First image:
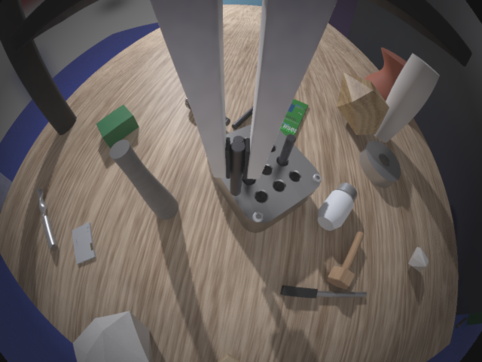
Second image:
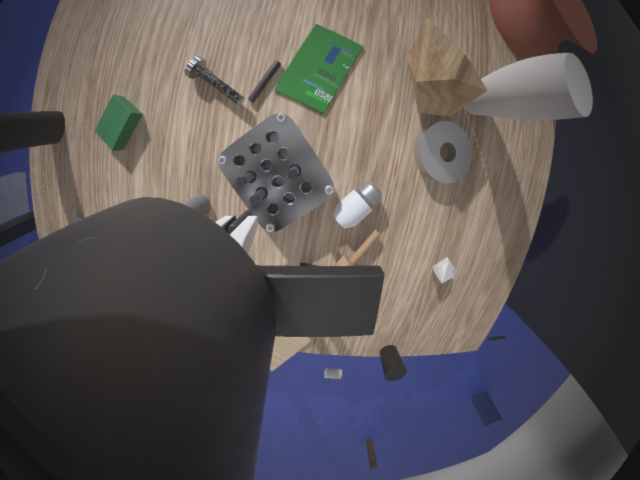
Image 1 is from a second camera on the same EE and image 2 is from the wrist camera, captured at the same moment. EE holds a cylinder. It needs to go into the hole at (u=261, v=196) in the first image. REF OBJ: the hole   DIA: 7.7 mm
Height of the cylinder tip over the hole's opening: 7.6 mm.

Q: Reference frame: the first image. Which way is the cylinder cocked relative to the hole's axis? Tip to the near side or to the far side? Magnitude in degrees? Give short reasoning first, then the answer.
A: Tip at [235, 191]
30 mm back along its center line: [237, 158]
If it were straight, that would be at [236, 159]
The difference has a component of 1.3 px to the far side
At about 1.97 px/mm, that's 1.3 / 1.97 = 0.7 mm
Its back end leans asin(0.7 / 30) = 1° that way, so its tip points to the near side
Final answer: 1° to the near side

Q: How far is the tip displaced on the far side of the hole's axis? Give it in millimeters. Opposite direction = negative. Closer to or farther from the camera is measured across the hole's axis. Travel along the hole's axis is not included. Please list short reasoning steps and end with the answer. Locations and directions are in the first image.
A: The first image: tip at [235, 191], hole at [261, 196]
The second image: tip at [248, 213], hole at [273, 209]
Let g be the gap along the axis, d the offset away from the first image's camera, and s the offset to the right in the first image
s ≈ -15.4 mm
In the first image it looks -2.3 mm out along the axis: 0.43 g + 0.89 d + 0.15 s = -2.3
In the second image it looks 11.1 mm out along the axis: 0.28 g - 0.89 d - 0.37 s = 11.1
Solving: g = 7.6 mm, d = -3.7 mm
Final answer: -3.7
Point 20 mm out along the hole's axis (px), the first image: [267, 179]
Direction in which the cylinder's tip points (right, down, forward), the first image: [-0.02, 0.52, 0.86]
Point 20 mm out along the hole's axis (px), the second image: [268, 216]
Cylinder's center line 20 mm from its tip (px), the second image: [241, 221]
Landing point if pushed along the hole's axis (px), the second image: [251, 210]
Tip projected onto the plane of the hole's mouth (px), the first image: [235, 196]
